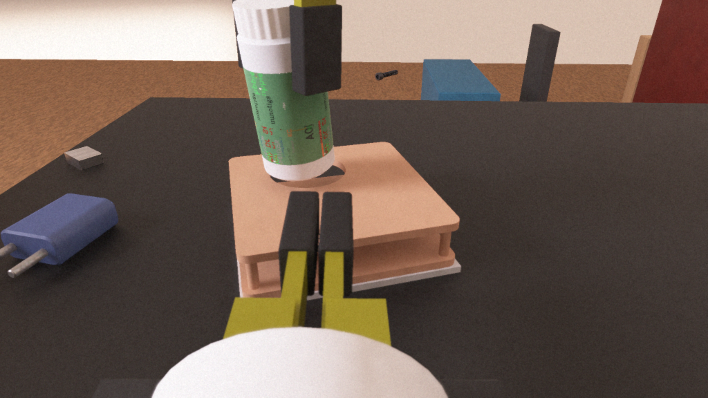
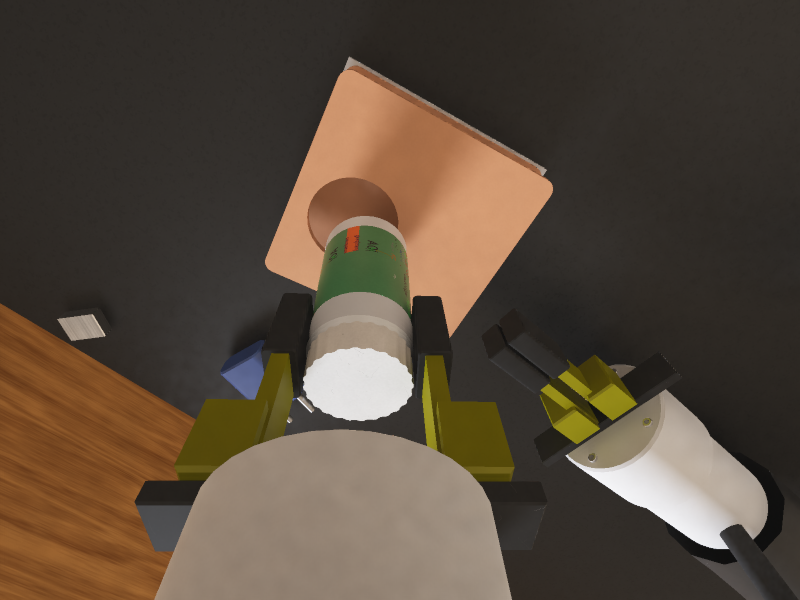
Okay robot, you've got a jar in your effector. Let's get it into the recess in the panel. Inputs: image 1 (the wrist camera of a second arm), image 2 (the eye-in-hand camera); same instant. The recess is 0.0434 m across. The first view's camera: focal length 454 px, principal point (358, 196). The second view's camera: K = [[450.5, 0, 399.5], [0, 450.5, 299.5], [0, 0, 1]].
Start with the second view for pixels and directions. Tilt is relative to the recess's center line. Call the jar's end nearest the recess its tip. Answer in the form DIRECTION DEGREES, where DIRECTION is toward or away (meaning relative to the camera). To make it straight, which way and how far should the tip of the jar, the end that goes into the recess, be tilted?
away 6.5
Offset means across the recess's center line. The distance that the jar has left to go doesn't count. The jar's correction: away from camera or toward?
Toward the camera.
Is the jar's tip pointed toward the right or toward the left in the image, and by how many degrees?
Toward the left, 4.2°
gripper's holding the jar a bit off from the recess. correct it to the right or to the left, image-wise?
to the left
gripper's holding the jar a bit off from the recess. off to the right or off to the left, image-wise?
to the right
